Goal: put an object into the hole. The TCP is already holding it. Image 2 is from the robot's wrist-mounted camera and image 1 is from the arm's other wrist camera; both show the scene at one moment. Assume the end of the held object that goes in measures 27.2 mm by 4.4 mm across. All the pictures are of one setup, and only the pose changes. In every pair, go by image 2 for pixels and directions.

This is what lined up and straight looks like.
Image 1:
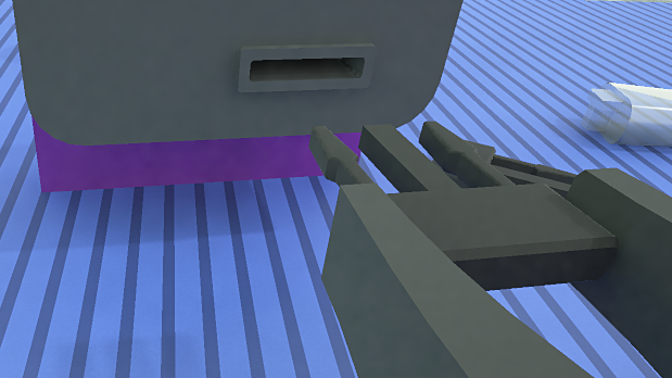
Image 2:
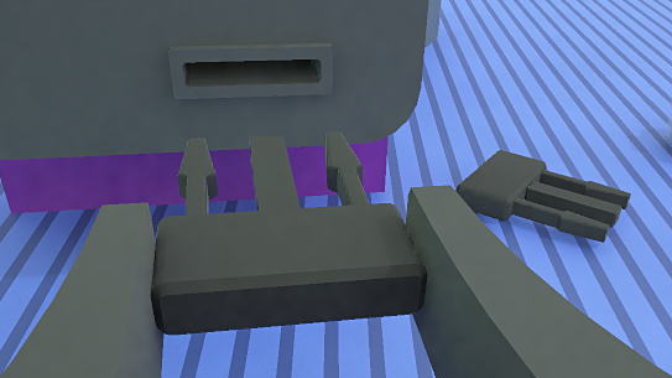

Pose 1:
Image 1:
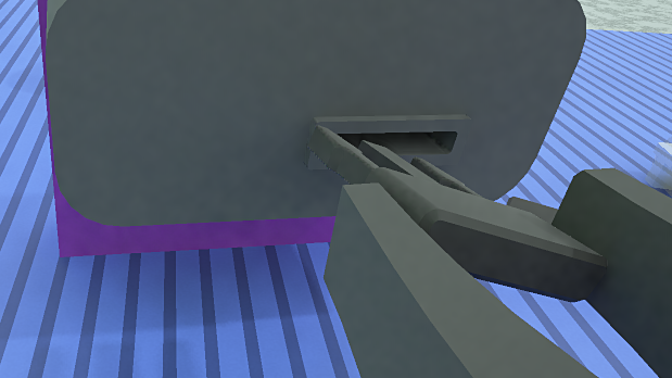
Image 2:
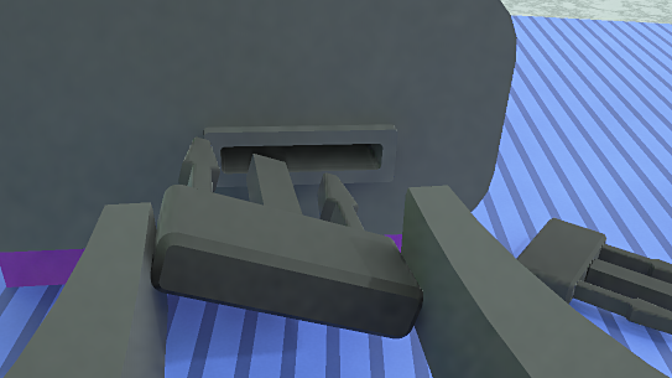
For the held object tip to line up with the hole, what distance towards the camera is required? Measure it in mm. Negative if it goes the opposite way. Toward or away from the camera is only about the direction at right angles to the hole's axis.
-1.5
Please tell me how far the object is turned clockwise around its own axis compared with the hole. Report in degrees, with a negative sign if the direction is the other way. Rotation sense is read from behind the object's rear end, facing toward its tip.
17
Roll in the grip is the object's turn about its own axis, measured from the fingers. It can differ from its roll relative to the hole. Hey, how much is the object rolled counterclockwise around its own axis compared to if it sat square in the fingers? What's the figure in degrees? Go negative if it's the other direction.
-19
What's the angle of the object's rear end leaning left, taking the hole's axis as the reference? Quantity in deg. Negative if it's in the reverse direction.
-2
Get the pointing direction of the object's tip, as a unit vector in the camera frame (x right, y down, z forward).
[-0.19, -0.49, 0.85]
